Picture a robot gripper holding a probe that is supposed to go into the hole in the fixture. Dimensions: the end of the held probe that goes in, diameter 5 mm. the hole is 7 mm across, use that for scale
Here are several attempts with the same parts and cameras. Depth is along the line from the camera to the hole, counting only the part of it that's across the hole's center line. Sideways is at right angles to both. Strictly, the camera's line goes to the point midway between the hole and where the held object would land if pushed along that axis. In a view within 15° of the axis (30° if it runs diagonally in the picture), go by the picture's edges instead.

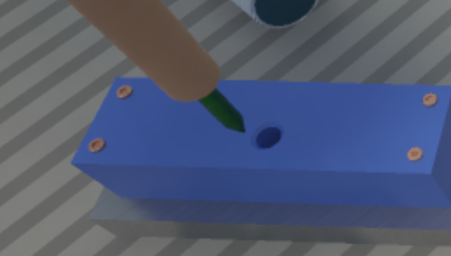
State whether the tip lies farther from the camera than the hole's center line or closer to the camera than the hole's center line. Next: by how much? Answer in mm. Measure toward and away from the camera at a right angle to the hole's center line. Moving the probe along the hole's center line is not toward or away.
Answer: 0.9 mm closer
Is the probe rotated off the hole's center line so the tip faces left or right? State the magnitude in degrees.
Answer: 0.8° left
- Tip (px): [244, 131]
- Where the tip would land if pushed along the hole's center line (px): [258, 145]

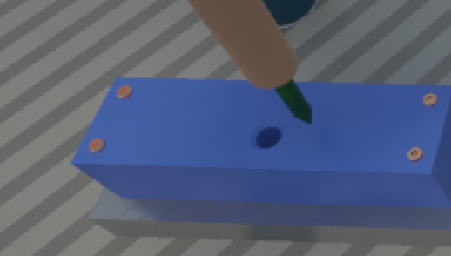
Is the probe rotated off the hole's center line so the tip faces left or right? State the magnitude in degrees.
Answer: 2.8° left
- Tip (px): [310, 123]
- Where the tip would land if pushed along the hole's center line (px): [313, 126]
